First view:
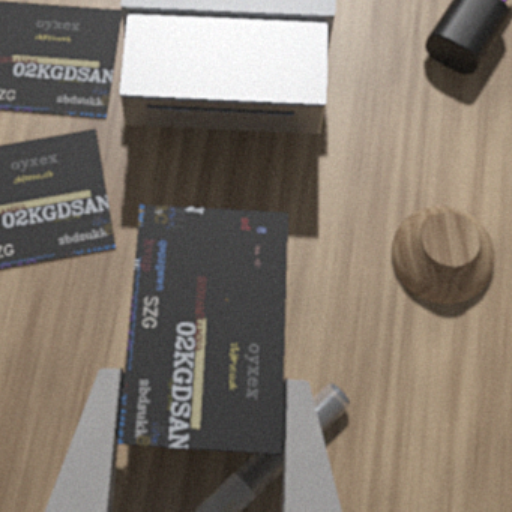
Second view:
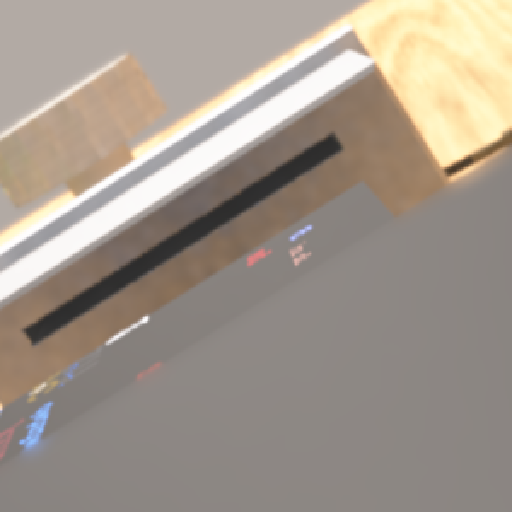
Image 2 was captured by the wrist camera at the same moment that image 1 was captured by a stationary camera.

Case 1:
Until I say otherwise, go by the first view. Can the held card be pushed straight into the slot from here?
Yes. It's lined up and straight, so push it straight in.
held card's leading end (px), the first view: (213, 208)
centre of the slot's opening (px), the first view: (220, 110)
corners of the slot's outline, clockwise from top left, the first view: (146, 104), (294, 111), (294, 115), (147, 108)
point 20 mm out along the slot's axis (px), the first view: (217, 157)
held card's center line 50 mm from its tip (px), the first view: (205, 342)
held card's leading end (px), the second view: (177, 301)
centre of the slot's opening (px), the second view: (181, 240)
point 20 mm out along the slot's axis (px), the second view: (180, 266)
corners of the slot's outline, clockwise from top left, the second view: (22, 330), (333, 133), (343, 149), (33, 346)
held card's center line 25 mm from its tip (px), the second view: (174, 354)
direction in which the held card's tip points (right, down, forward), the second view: [0.01, -0.13, 0.99]
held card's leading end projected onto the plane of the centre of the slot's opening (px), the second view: (179, 241)
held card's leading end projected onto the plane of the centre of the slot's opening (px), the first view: (219, 110)
